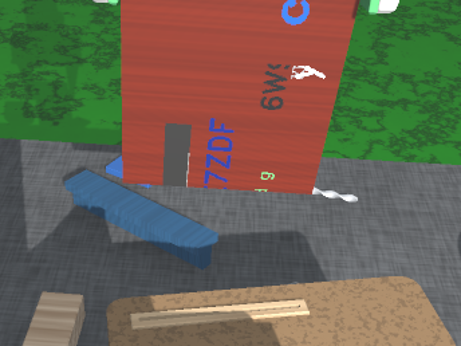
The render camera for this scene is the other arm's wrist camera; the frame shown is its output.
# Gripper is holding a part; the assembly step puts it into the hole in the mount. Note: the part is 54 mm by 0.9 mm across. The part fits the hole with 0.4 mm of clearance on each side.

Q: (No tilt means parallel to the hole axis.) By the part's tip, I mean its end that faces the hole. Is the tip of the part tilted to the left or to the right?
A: The tip is tilted to the left.
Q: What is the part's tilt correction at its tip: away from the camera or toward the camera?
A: The tip needs 6° toward the camera.
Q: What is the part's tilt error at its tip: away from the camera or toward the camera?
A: The tip is off by 6° away from the camera.
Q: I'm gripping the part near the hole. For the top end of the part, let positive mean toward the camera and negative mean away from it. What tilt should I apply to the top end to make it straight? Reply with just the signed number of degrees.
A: -6
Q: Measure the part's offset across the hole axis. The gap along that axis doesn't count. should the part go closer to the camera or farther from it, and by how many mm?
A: farther from the camera, 2.2 mm
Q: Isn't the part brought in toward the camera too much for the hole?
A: Yes
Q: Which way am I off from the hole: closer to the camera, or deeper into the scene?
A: Closer to the camera.
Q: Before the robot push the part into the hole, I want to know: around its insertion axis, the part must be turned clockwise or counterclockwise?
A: Counterclockwise
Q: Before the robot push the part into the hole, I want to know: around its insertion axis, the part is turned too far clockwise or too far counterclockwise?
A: Too far clockwise
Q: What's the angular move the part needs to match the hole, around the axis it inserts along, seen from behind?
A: 9 degrees counterclockwise
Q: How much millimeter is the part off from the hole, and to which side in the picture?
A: 3.6 mm to the left
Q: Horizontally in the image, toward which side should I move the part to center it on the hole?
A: The right.
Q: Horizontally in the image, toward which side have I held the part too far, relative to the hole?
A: The left.
